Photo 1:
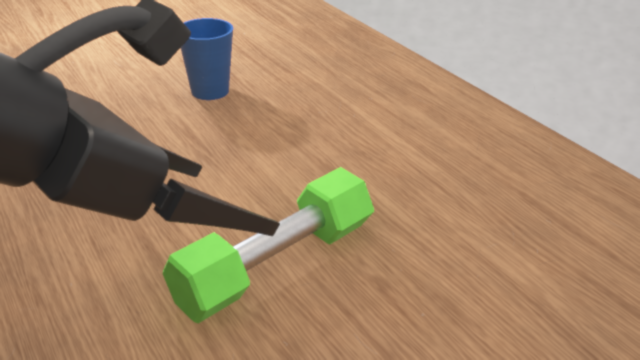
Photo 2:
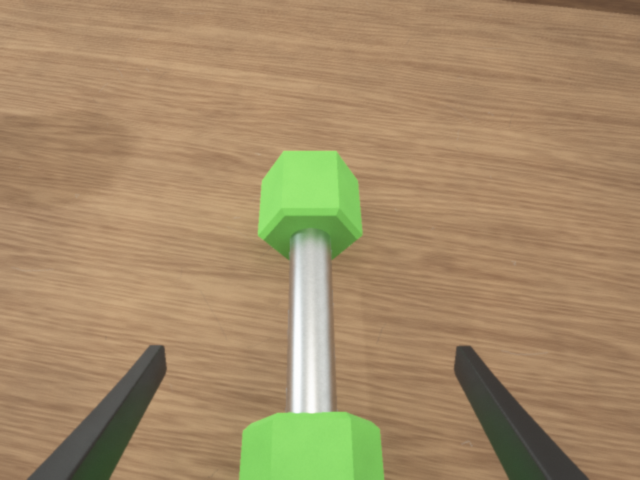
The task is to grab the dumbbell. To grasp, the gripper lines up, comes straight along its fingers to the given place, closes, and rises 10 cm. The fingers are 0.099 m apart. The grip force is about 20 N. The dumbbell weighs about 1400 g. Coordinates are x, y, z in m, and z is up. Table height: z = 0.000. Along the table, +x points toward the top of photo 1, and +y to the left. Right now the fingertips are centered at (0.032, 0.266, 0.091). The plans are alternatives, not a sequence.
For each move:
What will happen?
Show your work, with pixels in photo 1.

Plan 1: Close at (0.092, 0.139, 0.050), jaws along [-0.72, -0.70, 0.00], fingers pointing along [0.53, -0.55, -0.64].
Open fingertips: (345, 175) and (426, 222)
Their height above the table: 0.050 m
Way in: a finger hits the dumbbell at (336, 176).
Answer: A finger hits the dumbbell on the way in.

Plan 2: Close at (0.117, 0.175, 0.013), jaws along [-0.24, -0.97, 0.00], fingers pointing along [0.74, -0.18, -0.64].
Open fingertips: (292, 204) and (392, 220)
Their height above the table: 0.013 m
Way in: clear.
The fingers overlap it by 0.052 m from their tips.
Width at the pads: 0.074 m
Once gripped, the pads press on it head-on.
Weight: about 1400 g
Center of mass: (275, 239)
That's more twist than the pads can resist.
Answer: It swings in the fingers, since they grip too far from its center of mass.
